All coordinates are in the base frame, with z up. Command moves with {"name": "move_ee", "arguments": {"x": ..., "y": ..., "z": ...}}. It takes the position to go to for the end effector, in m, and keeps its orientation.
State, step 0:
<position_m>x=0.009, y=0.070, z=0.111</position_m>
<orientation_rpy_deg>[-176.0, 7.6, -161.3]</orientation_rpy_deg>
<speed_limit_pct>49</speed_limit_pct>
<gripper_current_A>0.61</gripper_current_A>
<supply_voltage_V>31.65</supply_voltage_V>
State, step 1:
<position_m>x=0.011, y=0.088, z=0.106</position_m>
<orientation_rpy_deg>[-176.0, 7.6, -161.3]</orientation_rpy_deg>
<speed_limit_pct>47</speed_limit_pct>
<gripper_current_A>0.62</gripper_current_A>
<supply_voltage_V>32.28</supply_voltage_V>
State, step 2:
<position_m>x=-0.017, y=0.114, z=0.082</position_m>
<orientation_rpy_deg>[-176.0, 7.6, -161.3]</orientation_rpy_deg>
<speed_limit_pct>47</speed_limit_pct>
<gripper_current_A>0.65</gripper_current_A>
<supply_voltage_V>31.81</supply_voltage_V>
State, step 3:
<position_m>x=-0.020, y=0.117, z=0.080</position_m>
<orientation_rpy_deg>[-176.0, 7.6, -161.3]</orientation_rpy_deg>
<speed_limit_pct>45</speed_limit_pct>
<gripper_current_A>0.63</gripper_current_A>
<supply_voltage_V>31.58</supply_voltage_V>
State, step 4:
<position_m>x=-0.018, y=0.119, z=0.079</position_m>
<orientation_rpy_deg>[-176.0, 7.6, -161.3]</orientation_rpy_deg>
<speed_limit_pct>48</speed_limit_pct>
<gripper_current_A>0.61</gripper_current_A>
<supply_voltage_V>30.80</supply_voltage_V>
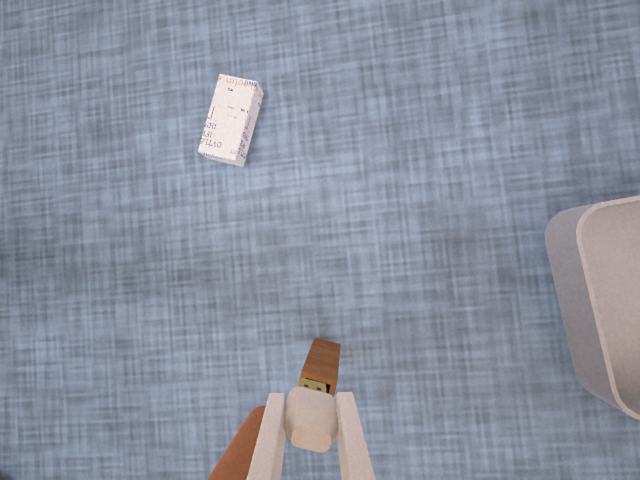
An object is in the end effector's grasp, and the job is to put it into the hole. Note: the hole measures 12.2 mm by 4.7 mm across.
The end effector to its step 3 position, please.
{"name": "move_ee", "arguments": {"x": -0.020, "y": 0.117, "z": 0.080}}
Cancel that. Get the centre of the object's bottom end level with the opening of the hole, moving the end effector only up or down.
{"name": "move_ee", "arguments": {"x": -0.018, "y": 0.119, "z": 0.069}}
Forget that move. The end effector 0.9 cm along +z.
{"name": "move_ee", "arguments": {"x": -0.018, "y": 0.119, "z": 0.088}}
